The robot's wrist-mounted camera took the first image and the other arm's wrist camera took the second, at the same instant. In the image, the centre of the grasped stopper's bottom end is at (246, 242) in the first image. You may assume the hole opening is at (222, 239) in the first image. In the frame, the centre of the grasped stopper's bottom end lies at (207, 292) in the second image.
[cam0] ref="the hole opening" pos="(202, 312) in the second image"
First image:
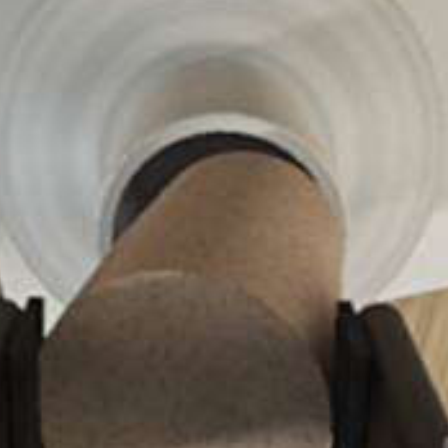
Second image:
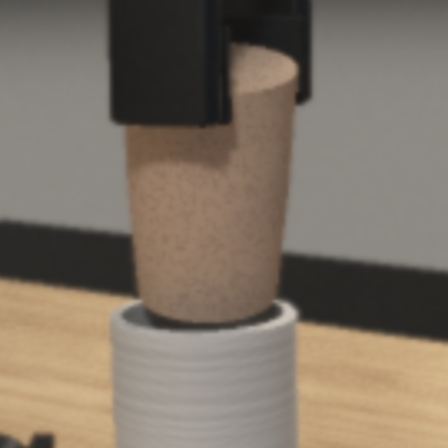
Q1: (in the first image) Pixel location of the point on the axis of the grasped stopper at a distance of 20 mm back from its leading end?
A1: (219, 309)
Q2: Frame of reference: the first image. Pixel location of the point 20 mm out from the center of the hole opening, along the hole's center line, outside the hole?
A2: (225, 286)
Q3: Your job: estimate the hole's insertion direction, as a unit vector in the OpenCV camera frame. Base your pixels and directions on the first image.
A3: [-0.01, -0.23, 0.97]
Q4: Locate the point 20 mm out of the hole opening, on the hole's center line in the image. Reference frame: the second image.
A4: (200, 203)
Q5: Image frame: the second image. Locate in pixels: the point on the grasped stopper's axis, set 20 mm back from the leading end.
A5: (208, 191)
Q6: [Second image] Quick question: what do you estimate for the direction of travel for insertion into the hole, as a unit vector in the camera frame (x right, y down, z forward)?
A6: [0.01, 0.98, 0.20]
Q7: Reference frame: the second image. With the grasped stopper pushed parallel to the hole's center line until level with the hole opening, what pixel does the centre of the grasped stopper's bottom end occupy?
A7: (207, 308)
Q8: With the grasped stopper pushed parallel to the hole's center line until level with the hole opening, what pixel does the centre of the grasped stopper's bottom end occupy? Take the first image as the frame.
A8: (245, 236)
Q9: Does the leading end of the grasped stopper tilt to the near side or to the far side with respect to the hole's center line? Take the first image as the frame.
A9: near side
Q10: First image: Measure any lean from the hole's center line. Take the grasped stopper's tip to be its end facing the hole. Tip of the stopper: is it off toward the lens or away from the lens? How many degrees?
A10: Toward the lens, 5.6°
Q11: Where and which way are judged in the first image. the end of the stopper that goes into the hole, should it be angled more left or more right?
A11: left
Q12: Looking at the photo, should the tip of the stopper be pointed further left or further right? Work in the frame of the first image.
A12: It should be pointed further left.
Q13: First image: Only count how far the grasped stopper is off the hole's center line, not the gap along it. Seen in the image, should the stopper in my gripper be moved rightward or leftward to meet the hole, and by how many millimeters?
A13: Leftward, 3.1 mm
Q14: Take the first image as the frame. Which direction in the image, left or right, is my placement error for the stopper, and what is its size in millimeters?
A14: Right, 3.1 mm
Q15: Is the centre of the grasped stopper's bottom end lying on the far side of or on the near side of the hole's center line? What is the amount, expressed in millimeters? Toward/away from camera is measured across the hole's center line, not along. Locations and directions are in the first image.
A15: 0.1 mm to the near side
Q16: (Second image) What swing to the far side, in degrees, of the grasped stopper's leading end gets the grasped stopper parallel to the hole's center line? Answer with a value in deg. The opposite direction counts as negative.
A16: -12.9
